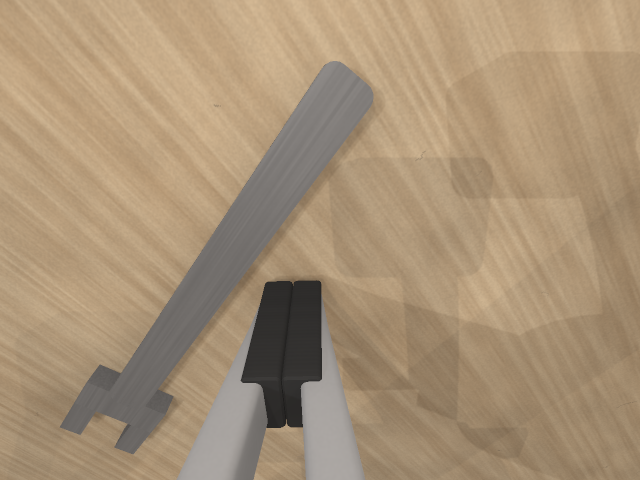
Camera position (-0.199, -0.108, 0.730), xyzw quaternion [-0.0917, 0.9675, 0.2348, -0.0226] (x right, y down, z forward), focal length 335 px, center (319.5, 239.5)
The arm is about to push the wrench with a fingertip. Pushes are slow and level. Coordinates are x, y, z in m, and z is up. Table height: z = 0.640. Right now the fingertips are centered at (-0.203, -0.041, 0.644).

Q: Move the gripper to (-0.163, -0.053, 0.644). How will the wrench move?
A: It slides, and turns counterclockwise by about 25° (seen from above).

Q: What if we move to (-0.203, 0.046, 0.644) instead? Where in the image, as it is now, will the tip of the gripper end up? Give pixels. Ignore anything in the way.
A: (263, 459)
